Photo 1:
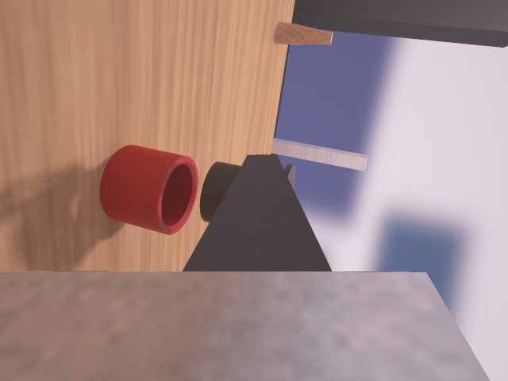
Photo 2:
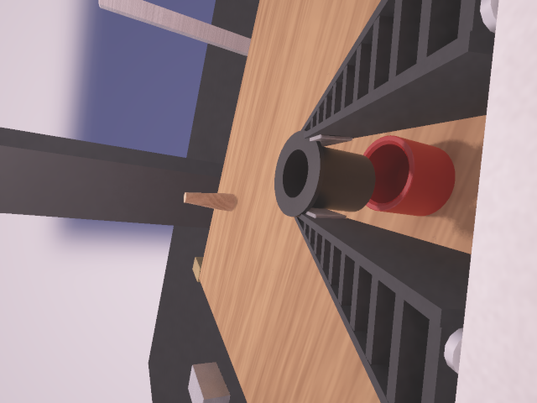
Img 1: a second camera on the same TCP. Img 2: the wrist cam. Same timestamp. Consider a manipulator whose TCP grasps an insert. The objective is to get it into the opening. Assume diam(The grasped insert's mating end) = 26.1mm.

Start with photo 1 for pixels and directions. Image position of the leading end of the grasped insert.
(213, 191)
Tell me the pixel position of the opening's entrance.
(180, 195)
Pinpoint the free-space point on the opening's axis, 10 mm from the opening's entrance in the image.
(200, 200)
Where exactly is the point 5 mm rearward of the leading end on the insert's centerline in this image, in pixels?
(224, 194)
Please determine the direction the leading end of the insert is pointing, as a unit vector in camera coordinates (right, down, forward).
[-0.95, -0.21, 0.23]
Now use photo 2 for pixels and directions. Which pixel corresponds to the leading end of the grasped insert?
(354, 183)
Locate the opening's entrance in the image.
(382, 173)
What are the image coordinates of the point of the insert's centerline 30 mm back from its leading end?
(297, 174)
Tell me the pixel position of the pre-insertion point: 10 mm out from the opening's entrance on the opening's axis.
(366, 170)
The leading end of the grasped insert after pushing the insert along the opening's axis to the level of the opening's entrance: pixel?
(380, 187)
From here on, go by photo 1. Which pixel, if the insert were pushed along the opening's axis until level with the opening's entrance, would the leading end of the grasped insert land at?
(178, 183)
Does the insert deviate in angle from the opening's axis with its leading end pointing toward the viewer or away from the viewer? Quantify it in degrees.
0°
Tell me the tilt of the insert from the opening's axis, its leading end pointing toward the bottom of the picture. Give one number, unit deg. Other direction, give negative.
0
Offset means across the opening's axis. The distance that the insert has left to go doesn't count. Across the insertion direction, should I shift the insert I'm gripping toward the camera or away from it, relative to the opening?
I should shift it away from the camera.
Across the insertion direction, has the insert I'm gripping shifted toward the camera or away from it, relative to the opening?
It has shifted toward the camera.
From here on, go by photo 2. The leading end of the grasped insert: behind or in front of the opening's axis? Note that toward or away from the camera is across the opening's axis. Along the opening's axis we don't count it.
in front
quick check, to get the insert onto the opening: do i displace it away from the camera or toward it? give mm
away from the camera, 1 mm
